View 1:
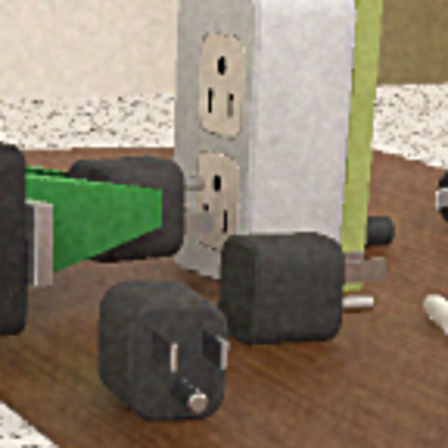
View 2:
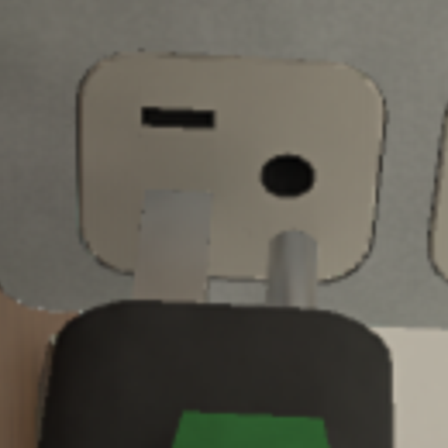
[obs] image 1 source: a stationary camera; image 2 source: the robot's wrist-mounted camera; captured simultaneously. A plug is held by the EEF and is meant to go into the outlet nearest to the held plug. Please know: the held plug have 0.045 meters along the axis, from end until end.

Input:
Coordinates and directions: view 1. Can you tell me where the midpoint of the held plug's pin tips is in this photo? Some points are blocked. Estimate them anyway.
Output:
x=200, y=202
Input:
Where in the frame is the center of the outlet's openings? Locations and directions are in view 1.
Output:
x=216, y=202
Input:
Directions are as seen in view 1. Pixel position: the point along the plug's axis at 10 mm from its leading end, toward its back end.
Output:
x=176, y=204
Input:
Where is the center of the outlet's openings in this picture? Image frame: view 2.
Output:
x=228, y=173
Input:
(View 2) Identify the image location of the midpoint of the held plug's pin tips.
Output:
x=232, y=239
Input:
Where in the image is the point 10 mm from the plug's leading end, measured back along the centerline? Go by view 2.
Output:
x=226, y=324
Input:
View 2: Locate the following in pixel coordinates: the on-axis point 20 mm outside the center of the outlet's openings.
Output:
x=218, y=310
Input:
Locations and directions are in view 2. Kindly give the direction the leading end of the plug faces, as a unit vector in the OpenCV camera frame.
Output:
[0.01, -0.66, 0.75]
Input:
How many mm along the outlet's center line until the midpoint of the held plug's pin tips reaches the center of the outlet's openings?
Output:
7 mm
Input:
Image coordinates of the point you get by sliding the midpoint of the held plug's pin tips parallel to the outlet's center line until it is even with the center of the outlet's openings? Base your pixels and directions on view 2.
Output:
x=235, y=192
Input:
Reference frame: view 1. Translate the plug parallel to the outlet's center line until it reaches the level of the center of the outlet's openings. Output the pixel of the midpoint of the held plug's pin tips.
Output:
x=219, y=201
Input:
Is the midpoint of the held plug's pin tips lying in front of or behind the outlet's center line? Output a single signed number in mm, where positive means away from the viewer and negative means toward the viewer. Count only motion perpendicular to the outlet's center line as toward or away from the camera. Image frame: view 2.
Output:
2
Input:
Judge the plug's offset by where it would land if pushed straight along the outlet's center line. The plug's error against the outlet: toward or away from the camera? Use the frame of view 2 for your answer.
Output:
Away
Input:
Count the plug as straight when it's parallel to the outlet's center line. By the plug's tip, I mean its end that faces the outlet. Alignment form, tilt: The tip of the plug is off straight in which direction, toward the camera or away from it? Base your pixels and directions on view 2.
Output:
The tip is off straight by 11° toward the camera.
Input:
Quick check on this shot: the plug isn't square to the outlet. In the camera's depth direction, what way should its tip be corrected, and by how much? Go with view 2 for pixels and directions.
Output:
Away from the camera, 11°
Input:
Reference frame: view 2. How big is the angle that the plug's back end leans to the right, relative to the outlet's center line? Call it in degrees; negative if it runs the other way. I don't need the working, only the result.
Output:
0
